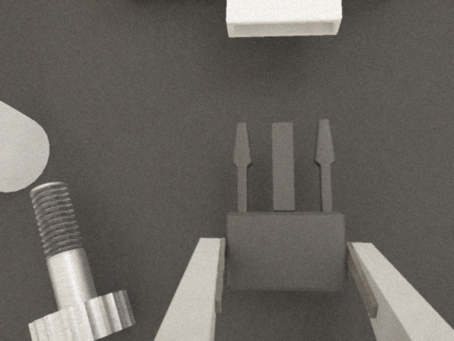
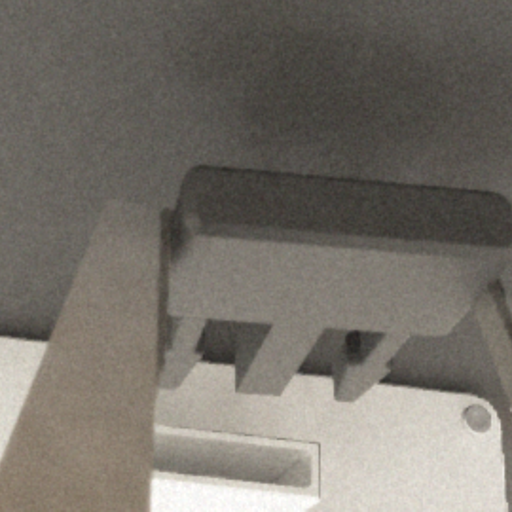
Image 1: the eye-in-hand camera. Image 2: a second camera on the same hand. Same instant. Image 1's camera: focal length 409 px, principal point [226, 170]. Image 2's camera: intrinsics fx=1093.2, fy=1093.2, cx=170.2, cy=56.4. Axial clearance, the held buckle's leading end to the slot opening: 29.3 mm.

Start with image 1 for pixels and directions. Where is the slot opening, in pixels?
[282, 28]
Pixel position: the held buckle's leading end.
[282, 123]
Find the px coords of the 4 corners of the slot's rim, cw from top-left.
[231, 24], [335, 22], [332, 32], [233, 35]
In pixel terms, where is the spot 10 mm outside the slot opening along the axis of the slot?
[282, 58]
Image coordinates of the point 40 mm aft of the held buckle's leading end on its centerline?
[285, 256]
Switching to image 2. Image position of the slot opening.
[214, 458]
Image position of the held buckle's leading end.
[256, 377]
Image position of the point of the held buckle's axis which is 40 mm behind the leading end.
[331, 248]
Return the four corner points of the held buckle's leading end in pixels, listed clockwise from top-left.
[156, 352], [353, 366], [356, 402], [155, 388]
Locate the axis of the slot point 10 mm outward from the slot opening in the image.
[226, 445]
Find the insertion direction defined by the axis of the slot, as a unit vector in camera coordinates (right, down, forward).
[-0.16, 0.51, 0.85]
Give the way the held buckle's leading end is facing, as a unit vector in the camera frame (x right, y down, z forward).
[-0.14, 0.58, 0.80]
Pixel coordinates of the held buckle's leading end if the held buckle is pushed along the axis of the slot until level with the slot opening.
[215, 425]
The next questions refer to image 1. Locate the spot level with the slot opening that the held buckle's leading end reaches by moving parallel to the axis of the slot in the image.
[282, 37]
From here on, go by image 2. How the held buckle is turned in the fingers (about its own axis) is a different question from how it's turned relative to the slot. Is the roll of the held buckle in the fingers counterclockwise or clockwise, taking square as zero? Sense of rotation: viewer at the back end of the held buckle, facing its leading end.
counterclockwise
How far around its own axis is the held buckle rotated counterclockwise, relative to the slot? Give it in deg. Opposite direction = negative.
2
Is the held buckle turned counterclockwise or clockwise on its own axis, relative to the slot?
counterclockwise
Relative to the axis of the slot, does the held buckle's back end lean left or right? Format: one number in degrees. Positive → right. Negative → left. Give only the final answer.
-1
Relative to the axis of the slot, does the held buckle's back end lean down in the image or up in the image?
up
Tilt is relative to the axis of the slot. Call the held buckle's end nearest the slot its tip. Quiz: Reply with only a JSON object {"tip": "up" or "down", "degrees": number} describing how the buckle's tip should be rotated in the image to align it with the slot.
{"tip": "up", "degrees": 5}
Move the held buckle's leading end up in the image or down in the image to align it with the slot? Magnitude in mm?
down, 5.0 mm
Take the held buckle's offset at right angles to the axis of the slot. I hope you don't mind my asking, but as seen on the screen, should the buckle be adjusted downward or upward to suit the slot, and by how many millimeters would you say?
Downward, 5.0 mm
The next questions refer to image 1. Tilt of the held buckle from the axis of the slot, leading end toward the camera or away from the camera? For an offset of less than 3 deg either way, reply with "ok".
toward
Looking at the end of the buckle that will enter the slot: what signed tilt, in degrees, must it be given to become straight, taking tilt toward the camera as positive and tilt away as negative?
-5°
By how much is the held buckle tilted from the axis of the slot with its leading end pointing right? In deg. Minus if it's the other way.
-1
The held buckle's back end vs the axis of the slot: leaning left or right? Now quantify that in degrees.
right, 1 deg
